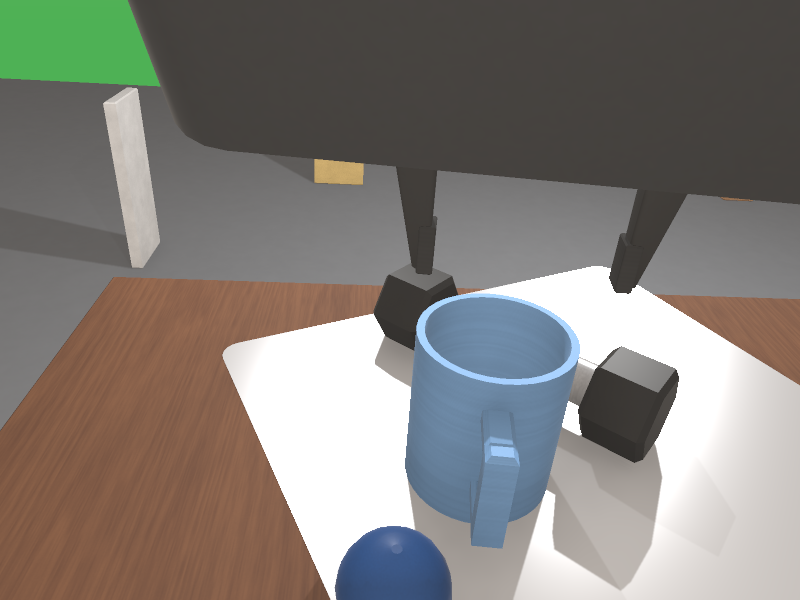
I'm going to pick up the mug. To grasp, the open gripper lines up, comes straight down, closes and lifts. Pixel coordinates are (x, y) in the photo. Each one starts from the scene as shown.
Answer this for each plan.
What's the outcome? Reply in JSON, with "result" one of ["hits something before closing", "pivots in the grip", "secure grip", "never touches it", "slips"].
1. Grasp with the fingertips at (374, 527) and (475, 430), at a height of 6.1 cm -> {"result": "hits something before closing"}
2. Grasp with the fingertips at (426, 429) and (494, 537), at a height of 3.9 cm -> {"result": "hits something before closing"}
